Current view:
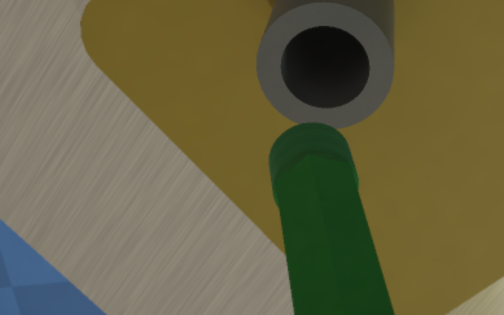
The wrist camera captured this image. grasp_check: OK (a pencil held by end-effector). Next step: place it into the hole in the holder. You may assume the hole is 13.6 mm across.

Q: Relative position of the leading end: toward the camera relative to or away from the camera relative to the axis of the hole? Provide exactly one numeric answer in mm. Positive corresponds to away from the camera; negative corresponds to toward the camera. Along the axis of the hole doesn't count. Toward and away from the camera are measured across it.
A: 1.1
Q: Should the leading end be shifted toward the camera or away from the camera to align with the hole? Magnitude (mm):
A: 1.1 mm toward
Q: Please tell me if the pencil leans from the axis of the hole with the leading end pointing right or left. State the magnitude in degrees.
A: 11° left
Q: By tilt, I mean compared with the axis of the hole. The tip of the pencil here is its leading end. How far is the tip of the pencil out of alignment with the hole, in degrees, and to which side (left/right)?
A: 11 degrees, left
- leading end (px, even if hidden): (309, 155)
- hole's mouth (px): (325, 67)
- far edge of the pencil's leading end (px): (304, 184)
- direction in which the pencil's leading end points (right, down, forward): [-0.19, -0.38, 0.90]
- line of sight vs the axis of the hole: 23°
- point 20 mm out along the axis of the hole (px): (315, 125)
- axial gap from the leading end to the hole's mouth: 26.7 mm
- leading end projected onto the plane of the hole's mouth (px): (323, 74)
